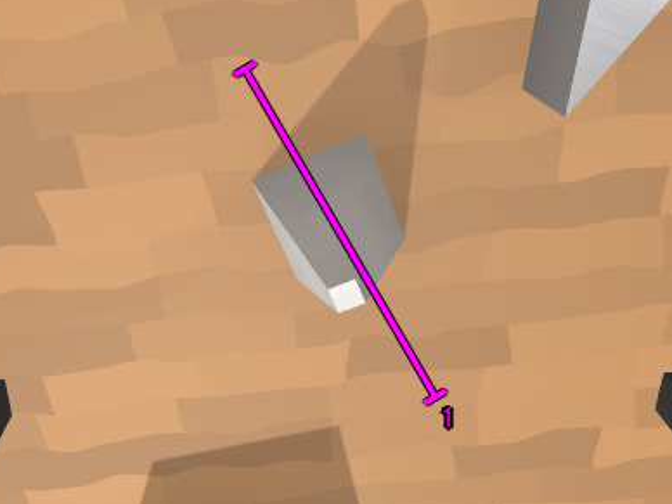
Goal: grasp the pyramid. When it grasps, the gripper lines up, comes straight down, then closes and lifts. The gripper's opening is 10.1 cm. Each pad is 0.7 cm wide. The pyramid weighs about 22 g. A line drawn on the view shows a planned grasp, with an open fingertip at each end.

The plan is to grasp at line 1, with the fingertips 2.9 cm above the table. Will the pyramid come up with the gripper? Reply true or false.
true
